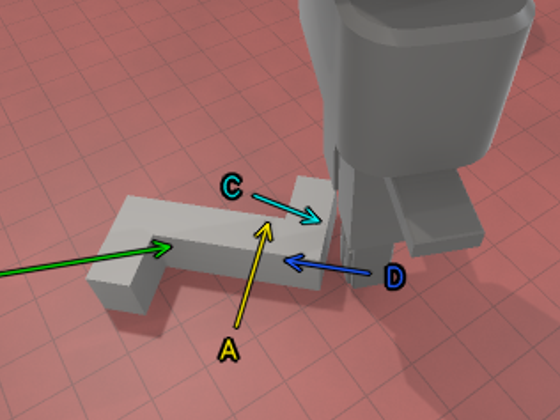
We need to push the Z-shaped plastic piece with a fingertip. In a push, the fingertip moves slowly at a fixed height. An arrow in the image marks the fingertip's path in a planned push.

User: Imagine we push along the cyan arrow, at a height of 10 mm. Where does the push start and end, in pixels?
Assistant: From (254, 195) to (318, 220)

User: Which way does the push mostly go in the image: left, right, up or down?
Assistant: right

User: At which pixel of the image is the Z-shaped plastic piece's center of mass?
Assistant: (224, 243)

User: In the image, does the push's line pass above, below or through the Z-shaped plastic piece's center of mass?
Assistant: Above it

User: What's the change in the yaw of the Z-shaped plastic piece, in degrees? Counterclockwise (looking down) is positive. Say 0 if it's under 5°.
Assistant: -15
